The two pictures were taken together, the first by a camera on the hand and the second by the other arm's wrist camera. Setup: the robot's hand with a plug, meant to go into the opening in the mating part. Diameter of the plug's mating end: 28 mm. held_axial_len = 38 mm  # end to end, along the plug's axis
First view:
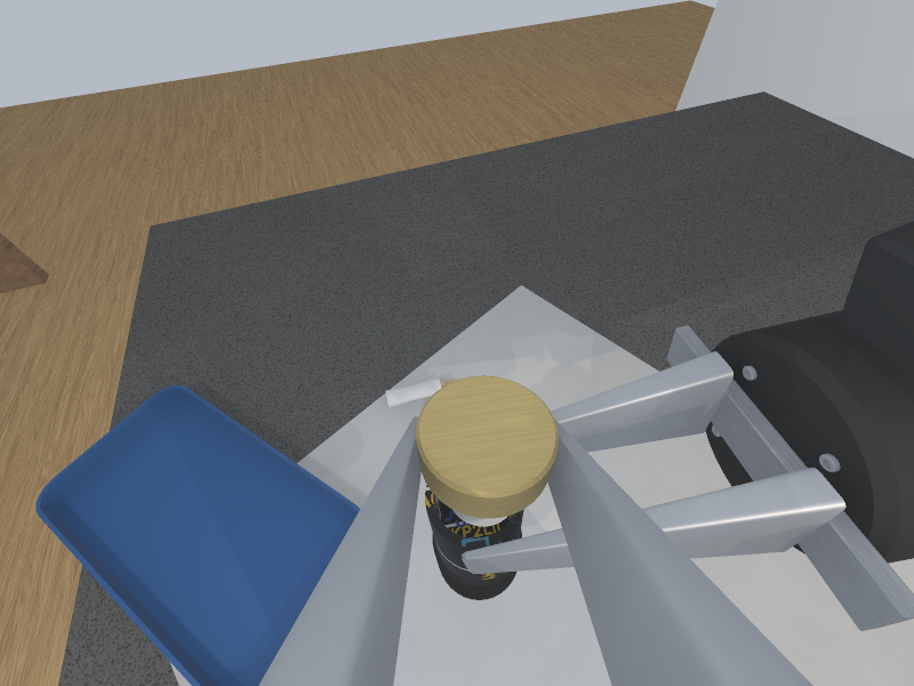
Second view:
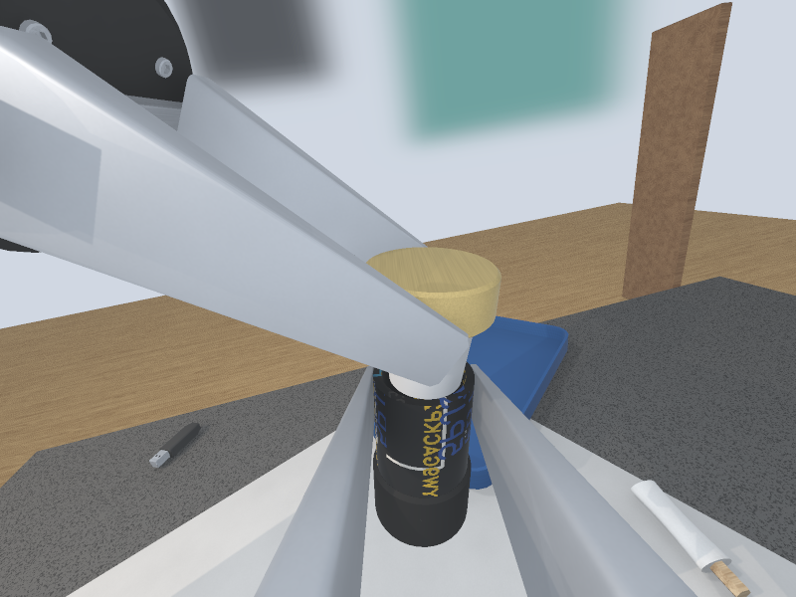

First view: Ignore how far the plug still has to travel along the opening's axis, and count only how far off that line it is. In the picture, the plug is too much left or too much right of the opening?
Too much right
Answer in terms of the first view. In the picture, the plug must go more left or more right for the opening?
More left
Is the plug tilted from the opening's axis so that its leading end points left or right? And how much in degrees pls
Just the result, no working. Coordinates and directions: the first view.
left, 3 deg
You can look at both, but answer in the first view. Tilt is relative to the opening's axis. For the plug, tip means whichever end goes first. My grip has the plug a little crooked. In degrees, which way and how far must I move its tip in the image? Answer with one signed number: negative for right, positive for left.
-3°
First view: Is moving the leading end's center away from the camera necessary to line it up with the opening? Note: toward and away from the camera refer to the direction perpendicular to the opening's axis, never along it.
no
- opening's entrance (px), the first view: (474, 493)
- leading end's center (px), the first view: (481, 490)
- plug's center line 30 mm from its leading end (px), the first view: (485, 442)
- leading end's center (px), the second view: (425, 374)
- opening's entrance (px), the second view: (423, 372)
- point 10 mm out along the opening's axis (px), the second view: (423, 346)
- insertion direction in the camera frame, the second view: [0.01, 0.93, 0.37]
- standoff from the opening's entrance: 0.8 mm
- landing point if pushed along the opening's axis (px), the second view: (425, 376)
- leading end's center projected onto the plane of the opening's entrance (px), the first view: (481, 491)
